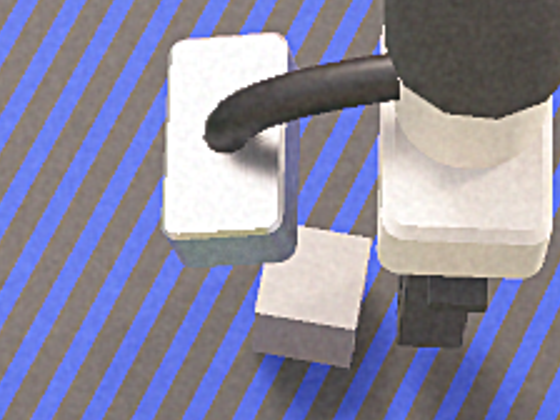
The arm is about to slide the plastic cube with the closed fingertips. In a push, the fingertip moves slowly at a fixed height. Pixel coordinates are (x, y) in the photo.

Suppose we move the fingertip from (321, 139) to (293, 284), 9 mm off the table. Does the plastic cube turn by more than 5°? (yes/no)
yes

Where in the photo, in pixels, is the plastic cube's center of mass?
(311, 295)

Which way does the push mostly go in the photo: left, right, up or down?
down
